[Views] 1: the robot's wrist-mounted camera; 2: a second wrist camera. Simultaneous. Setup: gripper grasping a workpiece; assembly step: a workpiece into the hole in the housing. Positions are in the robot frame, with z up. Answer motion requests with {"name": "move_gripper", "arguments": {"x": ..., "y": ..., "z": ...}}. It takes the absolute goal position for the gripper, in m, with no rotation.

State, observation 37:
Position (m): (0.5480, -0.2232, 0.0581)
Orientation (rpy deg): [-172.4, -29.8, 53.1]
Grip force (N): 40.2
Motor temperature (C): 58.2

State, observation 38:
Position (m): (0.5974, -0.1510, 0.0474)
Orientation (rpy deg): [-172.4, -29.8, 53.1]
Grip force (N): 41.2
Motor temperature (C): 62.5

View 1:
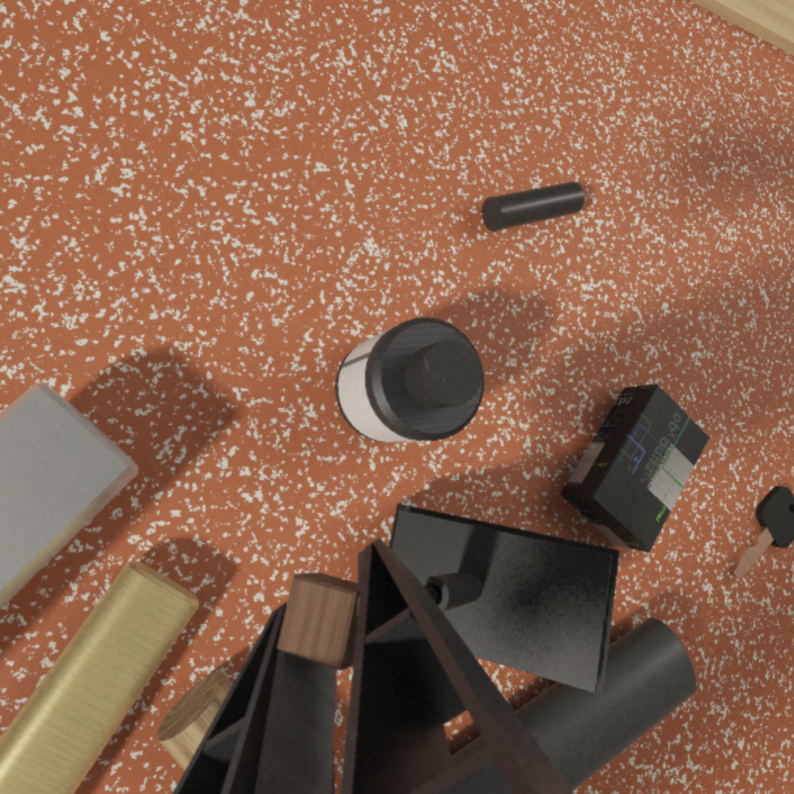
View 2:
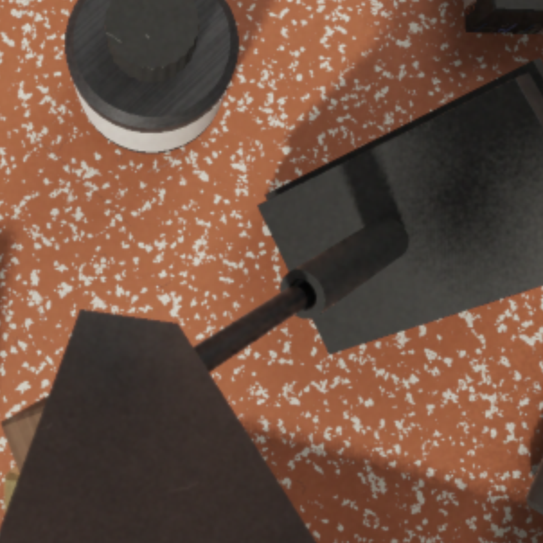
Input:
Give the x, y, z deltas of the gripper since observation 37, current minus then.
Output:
(0.0494, 0.0722, -0.0107)
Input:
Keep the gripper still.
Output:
{"name": "move_gripper", "arguments": {"x": 0.5974, "y": -0.1510, "z": 0.0474}}
